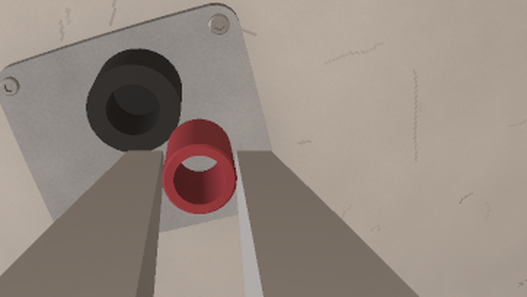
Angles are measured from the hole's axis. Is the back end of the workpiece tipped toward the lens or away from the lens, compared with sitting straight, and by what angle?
Toward the lens, 9°

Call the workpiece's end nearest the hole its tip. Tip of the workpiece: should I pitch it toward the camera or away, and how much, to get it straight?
Toward, 9°

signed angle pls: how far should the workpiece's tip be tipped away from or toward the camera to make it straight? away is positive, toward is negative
-9°

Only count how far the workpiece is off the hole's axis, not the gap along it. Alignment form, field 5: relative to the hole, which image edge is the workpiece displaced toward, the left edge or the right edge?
Right edge

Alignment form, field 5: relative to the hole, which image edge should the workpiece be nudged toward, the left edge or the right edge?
Left edge

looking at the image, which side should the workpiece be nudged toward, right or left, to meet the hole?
left

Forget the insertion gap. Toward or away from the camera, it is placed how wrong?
Too much toward the camera

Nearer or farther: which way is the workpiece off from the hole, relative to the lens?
Nearer
